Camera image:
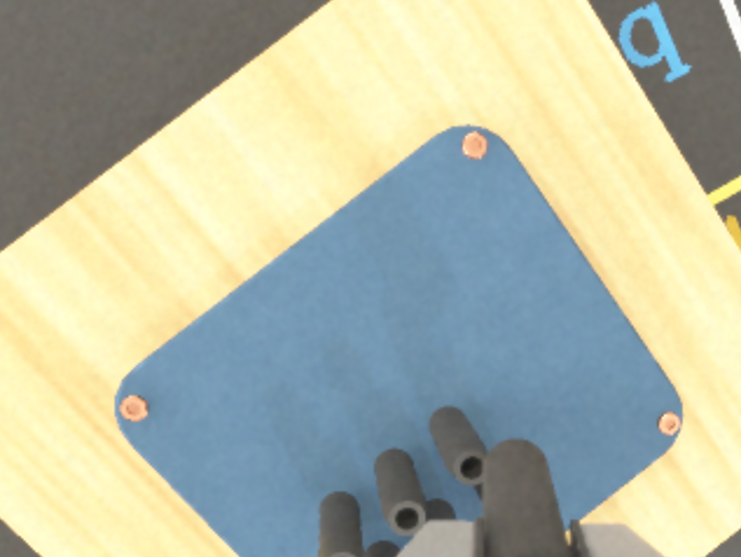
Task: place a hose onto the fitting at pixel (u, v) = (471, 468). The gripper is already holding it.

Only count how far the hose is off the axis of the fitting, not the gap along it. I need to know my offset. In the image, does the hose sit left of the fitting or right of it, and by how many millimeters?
Right of it, 6.6 mm
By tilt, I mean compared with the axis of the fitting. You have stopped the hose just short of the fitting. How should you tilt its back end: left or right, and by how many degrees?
Right, 9°
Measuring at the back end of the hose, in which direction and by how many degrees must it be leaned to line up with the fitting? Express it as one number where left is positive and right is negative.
-9°
